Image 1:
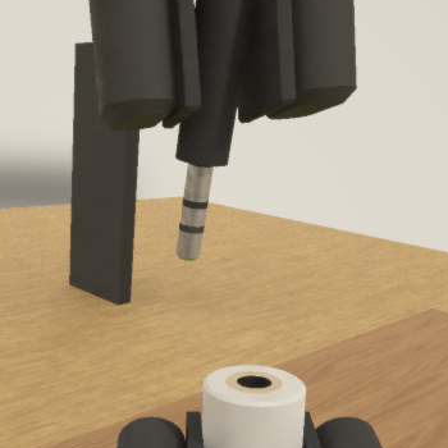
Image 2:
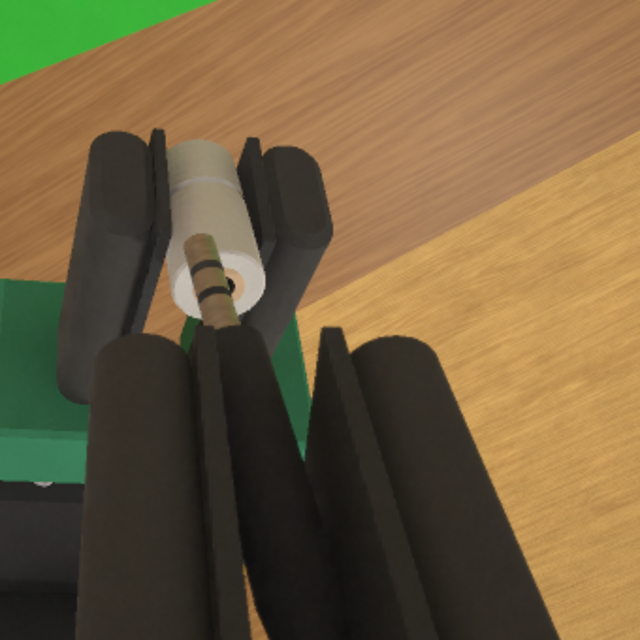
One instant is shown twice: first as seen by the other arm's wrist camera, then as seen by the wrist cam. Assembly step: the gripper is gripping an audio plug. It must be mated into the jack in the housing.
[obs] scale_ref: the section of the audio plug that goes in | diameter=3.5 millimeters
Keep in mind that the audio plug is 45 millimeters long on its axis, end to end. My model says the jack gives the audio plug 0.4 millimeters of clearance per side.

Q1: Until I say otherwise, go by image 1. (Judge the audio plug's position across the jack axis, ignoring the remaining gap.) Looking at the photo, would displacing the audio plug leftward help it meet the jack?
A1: No
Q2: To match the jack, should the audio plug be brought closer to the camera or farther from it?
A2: Closer
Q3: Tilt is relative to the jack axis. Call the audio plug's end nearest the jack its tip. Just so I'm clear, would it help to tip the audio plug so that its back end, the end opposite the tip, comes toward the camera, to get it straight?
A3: No
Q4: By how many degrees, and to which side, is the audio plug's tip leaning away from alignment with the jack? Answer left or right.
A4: 8 degrees, left
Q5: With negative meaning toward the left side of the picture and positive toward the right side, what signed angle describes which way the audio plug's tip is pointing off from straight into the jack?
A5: -8°
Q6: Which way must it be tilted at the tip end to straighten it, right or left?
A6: right
